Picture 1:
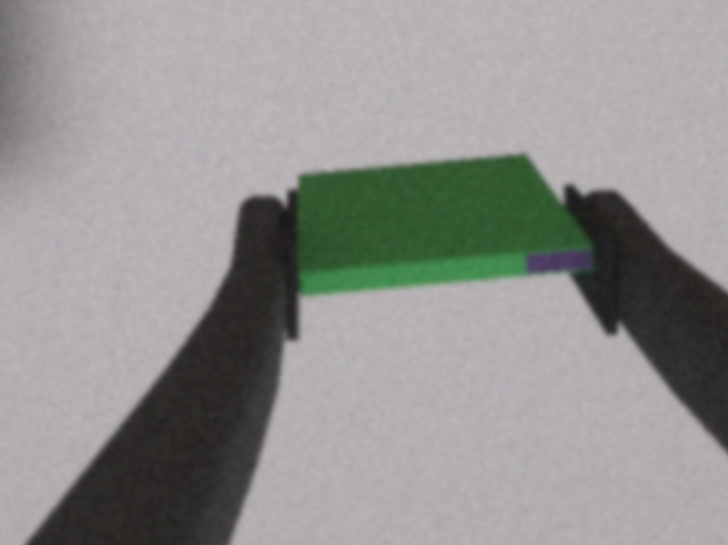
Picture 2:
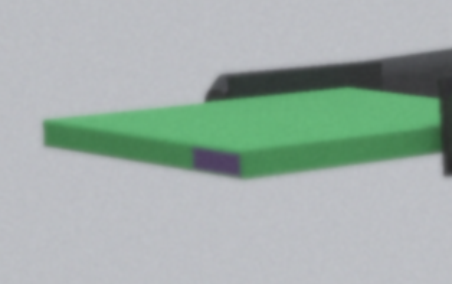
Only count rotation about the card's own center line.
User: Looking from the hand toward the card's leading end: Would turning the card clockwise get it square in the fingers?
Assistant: Yes

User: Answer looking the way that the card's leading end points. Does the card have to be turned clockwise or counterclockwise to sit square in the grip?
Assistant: Clockwise

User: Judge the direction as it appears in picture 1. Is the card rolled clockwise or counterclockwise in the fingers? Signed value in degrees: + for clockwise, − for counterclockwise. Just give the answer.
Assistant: -4.4

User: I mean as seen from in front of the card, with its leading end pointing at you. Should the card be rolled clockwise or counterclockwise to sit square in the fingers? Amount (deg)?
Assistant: 4.4° counterclockwise
